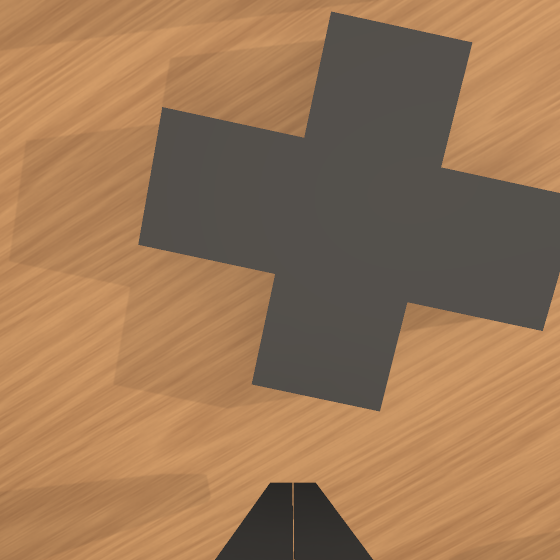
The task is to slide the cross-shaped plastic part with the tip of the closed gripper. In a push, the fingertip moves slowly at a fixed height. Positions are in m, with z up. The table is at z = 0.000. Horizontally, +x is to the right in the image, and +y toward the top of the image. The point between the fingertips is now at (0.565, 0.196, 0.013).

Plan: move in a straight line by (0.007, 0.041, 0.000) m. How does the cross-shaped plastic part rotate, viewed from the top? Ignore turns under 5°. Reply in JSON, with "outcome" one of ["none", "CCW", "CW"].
{"outcome": "none"}
